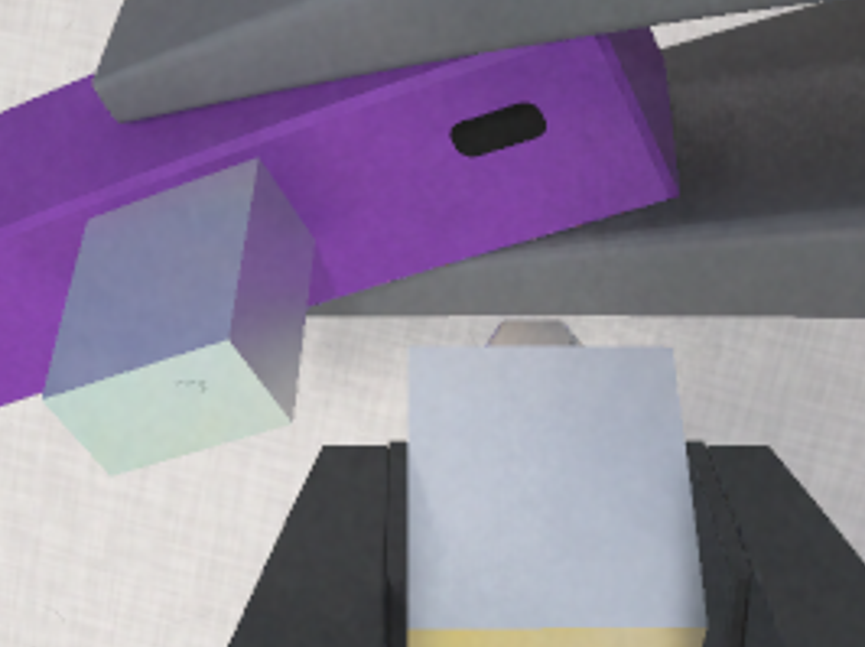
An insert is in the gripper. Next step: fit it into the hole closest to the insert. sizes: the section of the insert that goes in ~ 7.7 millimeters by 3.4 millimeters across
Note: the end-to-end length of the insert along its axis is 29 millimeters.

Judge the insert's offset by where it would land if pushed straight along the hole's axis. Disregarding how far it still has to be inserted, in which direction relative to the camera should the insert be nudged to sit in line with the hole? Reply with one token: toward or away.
away
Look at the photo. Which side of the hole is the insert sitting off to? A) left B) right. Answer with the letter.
B
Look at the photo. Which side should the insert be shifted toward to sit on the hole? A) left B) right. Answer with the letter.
A
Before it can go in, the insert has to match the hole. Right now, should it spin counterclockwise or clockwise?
counterclockwise
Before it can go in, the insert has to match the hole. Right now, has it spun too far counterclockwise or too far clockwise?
clockwise
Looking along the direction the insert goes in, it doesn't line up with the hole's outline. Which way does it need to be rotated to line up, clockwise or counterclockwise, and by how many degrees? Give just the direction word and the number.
counterclockwise 24.8
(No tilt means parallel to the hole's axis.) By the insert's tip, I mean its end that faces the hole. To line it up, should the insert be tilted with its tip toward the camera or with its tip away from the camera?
Tilt it 2.8° with its tip away from the camera.
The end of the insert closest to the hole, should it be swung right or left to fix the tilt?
It should be swung right.
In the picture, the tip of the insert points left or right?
left
